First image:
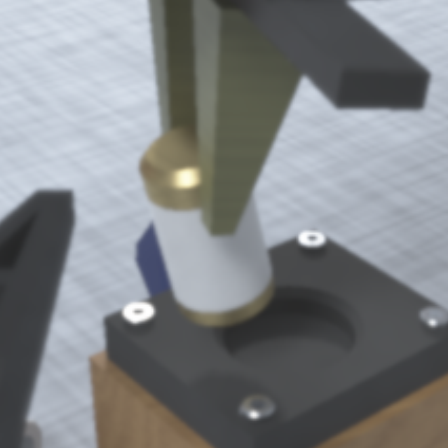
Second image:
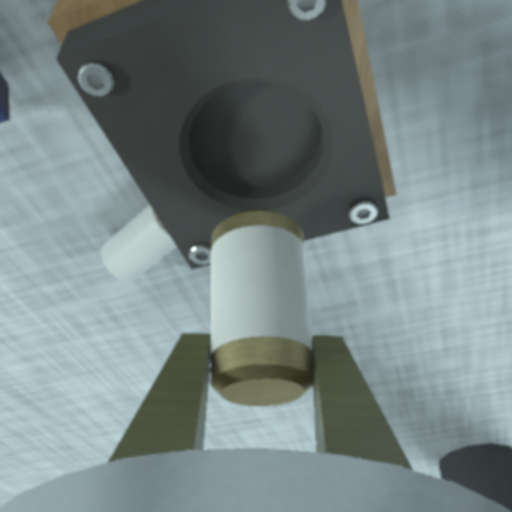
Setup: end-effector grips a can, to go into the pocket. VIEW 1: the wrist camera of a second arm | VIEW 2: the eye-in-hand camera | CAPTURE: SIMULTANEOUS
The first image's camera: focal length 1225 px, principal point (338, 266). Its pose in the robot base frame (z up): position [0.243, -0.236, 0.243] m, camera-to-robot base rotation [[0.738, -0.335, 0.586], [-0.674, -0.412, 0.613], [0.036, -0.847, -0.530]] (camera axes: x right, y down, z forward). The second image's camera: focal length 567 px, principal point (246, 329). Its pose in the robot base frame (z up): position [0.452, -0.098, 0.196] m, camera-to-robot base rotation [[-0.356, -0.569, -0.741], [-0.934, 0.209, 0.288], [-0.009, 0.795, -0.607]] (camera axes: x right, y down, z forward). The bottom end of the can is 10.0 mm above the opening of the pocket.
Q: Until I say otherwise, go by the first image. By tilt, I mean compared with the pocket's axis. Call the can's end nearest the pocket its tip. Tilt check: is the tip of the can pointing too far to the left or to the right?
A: right
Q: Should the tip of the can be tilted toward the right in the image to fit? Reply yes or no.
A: no
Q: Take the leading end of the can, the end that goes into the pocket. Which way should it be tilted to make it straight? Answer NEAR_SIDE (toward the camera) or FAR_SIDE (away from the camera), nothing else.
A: NEAR_SIDE
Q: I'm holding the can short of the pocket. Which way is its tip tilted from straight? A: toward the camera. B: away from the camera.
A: B
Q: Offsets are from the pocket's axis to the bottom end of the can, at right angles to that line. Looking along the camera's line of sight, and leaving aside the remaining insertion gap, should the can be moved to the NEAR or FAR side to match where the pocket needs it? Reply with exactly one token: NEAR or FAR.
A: FAR
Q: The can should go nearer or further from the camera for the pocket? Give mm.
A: Further, 4.7 mm.
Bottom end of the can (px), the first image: (227, 300)
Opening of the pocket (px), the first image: (289, 327)
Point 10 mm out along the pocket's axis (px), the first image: (290, 287)
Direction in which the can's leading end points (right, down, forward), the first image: [0.14, 0.78, 0.61]
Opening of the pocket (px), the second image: (255, 151)
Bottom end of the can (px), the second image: (257, 232)
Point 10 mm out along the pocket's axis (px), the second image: (256, 181)
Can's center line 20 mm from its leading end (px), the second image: (259, 312)
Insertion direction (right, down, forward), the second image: [0.01, -0.80, 0.61]
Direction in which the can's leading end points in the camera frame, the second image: [-0.02, -0.90, 0.43]
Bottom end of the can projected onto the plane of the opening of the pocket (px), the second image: (257, 202)
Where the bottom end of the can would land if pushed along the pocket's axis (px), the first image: (228, 340)
